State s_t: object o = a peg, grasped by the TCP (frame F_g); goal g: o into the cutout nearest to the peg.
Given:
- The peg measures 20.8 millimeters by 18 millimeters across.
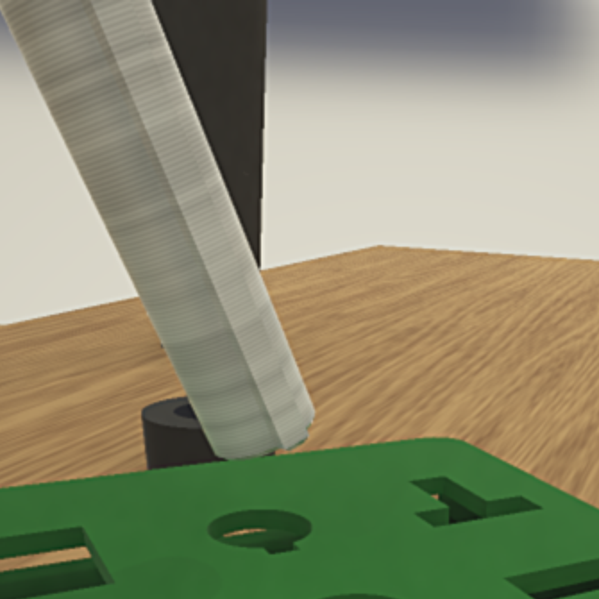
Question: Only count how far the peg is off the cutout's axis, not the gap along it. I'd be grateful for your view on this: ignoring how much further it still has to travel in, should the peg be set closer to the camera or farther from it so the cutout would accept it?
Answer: farther
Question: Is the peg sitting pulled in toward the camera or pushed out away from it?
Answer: Pulled in toward the camera, 5 mm.
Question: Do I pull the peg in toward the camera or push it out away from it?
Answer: Push it out away from the camera, 5 mm.
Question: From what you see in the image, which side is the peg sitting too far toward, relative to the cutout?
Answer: The right
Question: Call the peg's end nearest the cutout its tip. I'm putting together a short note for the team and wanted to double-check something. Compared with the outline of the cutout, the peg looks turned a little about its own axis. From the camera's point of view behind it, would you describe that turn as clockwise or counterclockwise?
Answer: Counterclockwise
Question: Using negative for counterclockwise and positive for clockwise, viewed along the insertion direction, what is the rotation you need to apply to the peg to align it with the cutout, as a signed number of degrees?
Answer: +6°
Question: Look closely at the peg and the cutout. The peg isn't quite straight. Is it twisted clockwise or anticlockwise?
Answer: anticlockwise
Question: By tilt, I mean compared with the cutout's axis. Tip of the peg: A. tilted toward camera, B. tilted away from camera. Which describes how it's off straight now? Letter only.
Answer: B
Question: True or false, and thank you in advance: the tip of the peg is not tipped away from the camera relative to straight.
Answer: False
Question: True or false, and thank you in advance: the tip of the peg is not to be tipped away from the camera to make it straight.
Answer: True
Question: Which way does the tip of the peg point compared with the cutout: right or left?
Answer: Right
